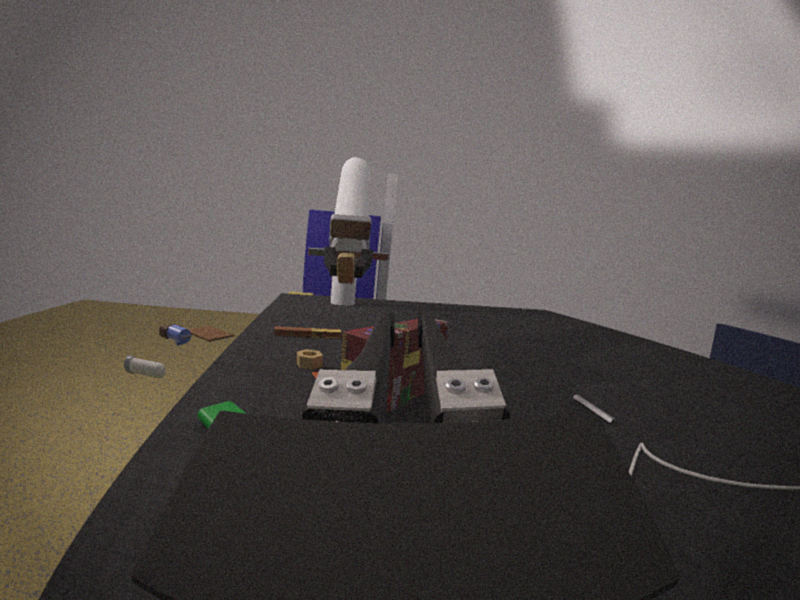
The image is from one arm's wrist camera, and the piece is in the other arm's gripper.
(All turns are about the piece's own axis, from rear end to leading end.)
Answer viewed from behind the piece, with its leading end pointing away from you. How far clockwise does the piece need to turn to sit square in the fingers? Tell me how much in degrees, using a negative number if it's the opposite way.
-5
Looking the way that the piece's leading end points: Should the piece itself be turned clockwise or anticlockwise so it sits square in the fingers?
anticlockwise
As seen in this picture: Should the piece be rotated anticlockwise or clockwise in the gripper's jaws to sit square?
clockwise
